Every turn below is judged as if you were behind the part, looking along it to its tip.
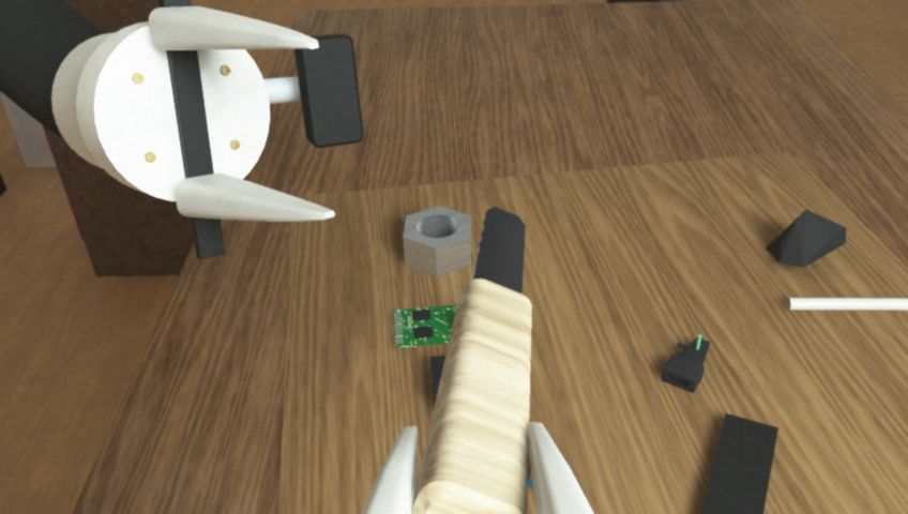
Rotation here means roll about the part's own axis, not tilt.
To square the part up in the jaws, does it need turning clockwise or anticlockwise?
anticlockwise
